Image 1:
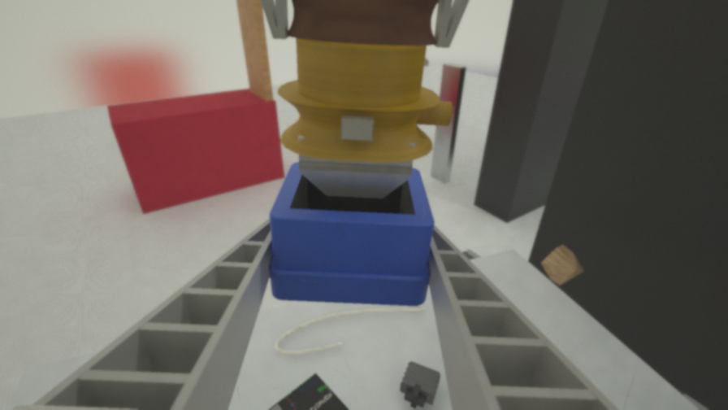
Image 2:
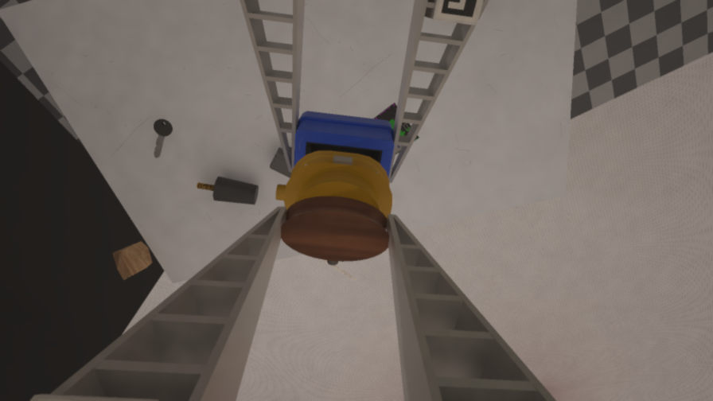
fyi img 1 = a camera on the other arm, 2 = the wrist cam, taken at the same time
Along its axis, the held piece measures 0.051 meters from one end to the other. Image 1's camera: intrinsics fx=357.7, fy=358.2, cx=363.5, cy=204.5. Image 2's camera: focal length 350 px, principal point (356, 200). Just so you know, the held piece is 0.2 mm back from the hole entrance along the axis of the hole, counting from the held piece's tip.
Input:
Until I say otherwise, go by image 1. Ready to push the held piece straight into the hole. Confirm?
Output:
Yes. It's lined up and straight, so slide it straight in.

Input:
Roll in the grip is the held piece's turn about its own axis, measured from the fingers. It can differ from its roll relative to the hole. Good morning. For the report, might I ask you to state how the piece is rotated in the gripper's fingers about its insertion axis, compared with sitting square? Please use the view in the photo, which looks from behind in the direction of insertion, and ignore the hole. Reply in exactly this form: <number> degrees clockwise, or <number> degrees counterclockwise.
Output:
2 degrees clockwise

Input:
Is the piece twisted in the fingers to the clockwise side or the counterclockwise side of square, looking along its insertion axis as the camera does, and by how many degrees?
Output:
the clockwise side, 2 degrees
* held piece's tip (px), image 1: (355, 187)
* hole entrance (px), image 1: (354, 188)
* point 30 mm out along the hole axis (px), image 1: (358, 85)
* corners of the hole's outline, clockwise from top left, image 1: (306, 169), (403, 174), (411, 212), (293, 206)
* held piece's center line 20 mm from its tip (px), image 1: (358, 122)
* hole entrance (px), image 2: (341, 173)
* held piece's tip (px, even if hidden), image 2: (340, 174)
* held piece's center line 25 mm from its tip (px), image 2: (338, 200)
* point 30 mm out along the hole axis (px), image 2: (338, 204)
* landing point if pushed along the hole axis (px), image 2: (340, 174)
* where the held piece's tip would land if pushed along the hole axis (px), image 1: (355, 188)
